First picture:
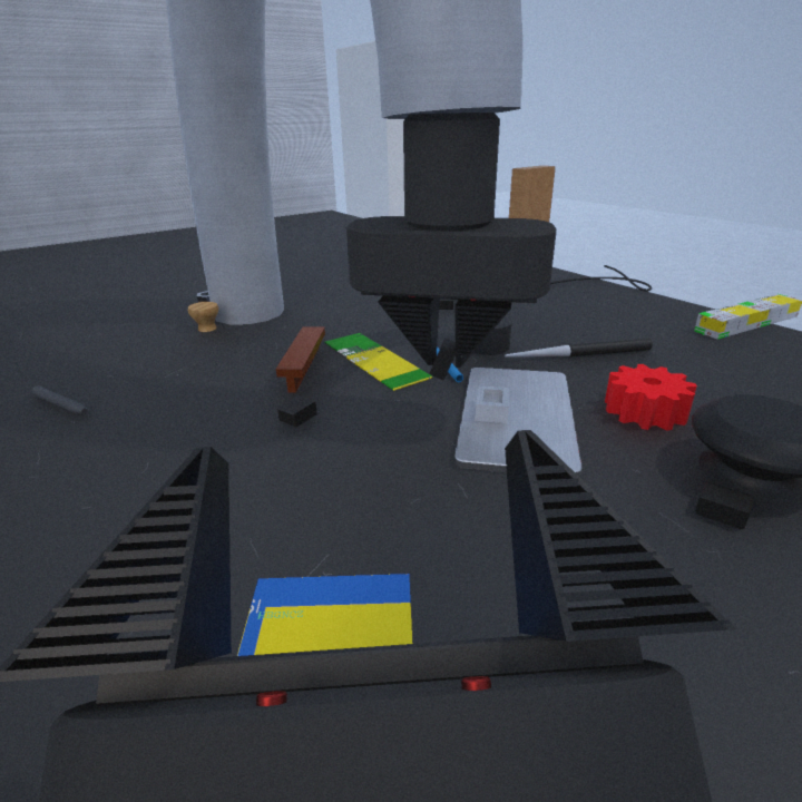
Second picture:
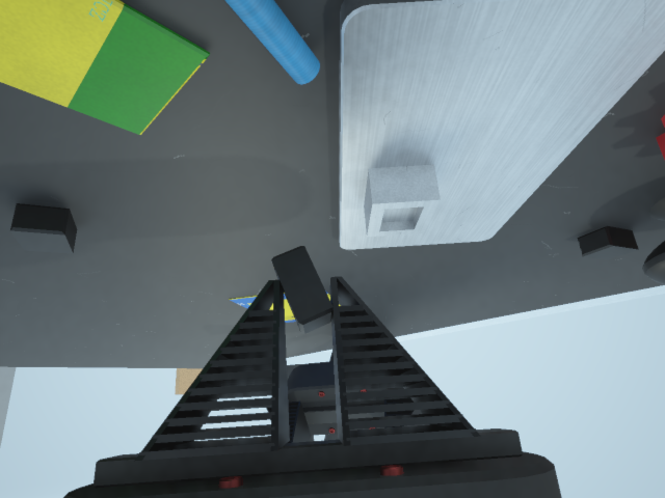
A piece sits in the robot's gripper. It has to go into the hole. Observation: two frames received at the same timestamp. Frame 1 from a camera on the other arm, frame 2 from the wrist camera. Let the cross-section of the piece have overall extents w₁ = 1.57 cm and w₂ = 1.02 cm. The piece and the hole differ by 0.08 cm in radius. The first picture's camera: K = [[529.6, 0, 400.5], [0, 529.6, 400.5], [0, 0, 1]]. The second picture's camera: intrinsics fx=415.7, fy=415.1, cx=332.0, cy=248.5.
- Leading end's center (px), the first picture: [438, 372]
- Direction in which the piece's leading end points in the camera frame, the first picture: [-0.33, 0.79, 0.51]
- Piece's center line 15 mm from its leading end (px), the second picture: [308, 304]

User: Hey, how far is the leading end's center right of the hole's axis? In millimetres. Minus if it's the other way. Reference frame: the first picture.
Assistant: -35.2

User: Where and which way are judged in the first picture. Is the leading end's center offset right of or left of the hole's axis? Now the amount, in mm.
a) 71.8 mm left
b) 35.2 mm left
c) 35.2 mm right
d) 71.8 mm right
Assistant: b
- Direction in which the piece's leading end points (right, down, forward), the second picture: [-0.42, -0.85, 0.32]
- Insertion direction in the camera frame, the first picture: [0.02, 0.88, 0.48]

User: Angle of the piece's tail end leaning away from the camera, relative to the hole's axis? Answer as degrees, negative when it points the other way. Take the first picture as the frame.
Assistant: -1
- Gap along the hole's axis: 12.0 mm
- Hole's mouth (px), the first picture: [493, 395]
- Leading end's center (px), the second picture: [288, 259]

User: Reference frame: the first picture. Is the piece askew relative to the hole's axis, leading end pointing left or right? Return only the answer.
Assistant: Left

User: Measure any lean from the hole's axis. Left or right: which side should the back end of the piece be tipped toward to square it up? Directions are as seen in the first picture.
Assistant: Left
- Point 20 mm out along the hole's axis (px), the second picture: [408, 280]
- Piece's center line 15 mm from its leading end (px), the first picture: [447, 353]
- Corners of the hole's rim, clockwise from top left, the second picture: [384, 209], [424, 206], [414, 229], [379, 231]
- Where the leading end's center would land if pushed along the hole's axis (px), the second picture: [287, 223]
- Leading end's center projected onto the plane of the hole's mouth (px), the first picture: [437, 389]
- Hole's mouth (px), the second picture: [400, 220]
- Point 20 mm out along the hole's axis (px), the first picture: [495, 367]

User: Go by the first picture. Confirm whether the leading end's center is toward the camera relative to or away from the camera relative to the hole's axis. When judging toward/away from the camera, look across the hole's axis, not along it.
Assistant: Away

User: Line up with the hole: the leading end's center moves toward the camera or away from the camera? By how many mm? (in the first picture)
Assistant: 5.4 mm toward
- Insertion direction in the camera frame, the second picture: [-0.06, -0.94, 0.35]
